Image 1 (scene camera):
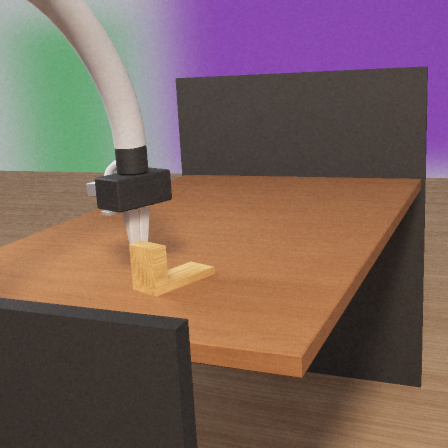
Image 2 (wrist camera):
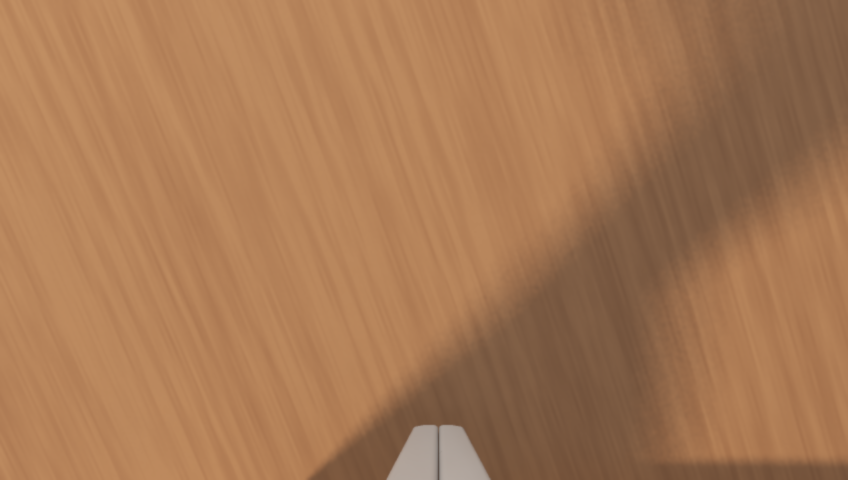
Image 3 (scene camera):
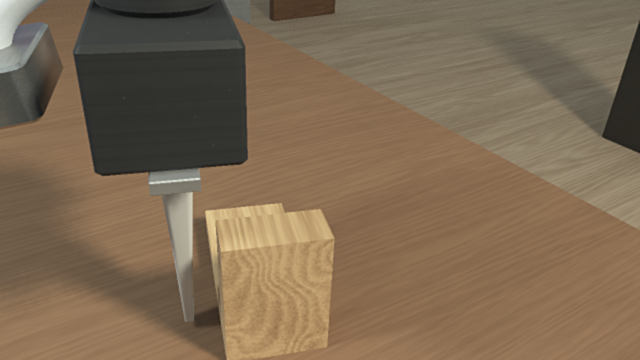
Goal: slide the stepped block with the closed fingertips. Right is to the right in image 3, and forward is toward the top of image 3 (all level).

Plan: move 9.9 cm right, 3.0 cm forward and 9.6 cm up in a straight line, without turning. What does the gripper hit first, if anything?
The stepped block
